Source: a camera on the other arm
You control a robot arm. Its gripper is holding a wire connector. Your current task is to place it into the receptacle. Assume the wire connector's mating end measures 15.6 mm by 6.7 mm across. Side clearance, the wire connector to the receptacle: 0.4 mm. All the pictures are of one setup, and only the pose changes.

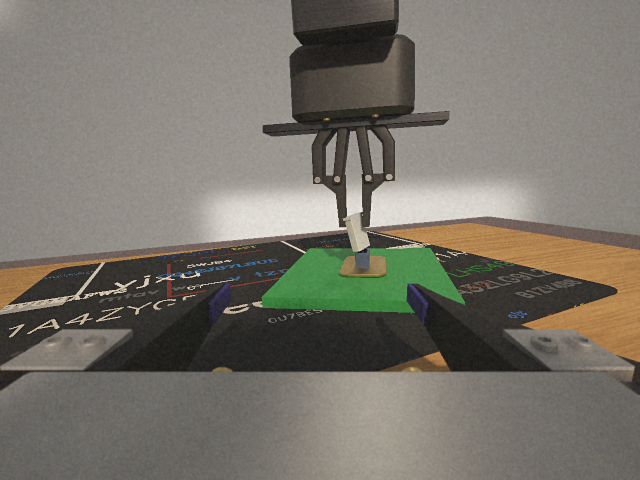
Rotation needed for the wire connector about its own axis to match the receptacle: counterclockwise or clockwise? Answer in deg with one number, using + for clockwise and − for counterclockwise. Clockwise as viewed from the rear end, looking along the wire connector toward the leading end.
-31
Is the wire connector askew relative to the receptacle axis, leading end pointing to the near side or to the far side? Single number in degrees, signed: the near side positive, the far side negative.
0
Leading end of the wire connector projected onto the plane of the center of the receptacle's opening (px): (361, 252)
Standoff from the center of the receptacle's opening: 3 mm

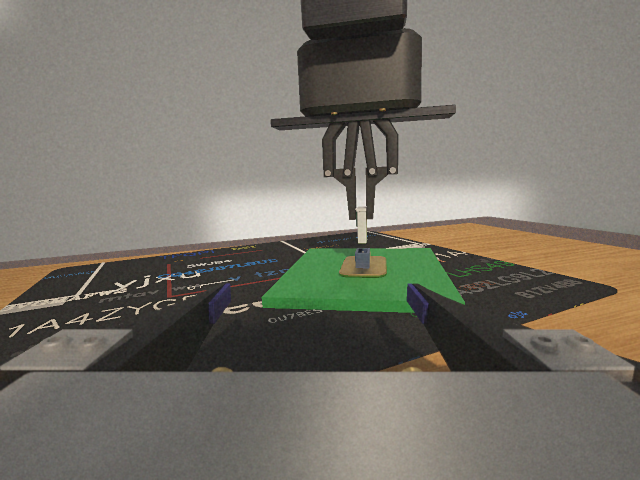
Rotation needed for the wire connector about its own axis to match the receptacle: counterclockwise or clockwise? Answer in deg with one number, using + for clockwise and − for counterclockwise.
0
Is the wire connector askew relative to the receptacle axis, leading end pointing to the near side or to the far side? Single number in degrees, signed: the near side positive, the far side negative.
0
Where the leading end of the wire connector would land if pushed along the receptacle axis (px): (362, 250)
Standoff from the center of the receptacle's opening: 7 mm

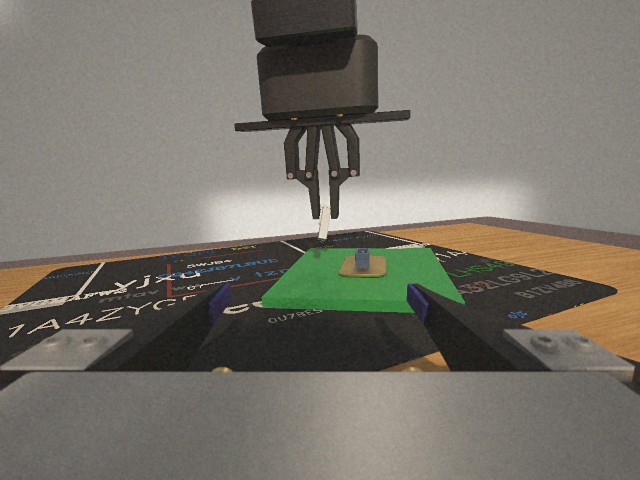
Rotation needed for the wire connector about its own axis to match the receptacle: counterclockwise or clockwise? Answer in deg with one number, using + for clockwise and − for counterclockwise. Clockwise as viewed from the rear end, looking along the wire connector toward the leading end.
+13
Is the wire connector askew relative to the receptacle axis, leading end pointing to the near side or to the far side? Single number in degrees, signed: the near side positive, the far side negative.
+18
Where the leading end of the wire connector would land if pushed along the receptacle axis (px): (322, 249)
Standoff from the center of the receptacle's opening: 9 mm

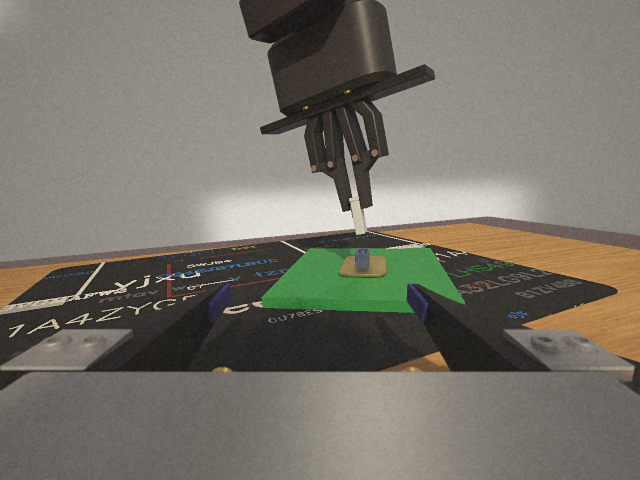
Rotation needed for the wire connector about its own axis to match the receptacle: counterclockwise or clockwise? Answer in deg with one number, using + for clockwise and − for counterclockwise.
-4
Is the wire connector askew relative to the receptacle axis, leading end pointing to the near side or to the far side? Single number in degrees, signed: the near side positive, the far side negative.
+3
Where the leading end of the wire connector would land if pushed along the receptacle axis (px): (362, 254)
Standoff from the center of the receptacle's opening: 17 mm
